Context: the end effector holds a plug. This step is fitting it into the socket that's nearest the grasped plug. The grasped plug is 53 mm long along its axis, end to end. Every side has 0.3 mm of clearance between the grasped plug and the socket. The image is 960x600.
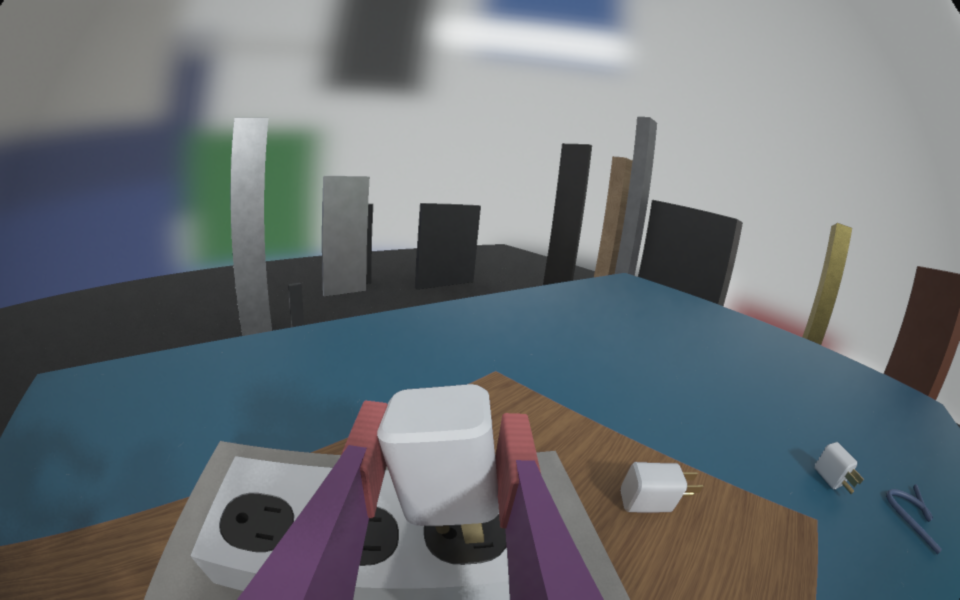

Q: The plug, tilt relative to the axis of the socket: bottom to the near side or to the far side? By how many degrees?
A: 2.5° to the near side
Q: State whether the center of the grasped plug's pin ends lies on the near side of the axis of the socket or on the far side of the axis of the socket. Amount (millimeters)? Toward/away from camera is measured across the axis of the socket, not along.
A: 0 mm
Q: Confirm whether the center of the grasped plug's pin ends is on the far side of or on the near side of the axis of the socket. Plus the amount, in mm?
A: 0 mm
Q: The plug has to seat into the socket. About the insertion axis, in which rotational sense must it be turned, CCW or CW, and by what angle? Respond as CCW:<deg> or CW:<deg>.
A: CCW:8.3
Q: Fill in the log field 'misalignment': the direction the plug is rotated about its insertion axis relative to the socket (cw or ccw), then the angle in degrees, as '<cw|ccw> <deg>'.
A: cw 8.3
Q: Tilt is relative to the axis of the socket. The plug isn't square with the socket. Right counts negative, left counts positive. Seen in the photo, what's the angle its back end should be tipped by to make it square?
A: -11.7°
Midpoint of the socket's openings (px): (465, 532)
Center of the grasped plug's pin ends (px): (459, 528)
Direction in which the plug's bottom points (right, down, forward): [0.10, 0.96, 0.28]
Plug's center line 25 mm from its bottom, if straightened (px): (465, 484)
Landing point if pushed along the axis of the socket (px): (459, 531)
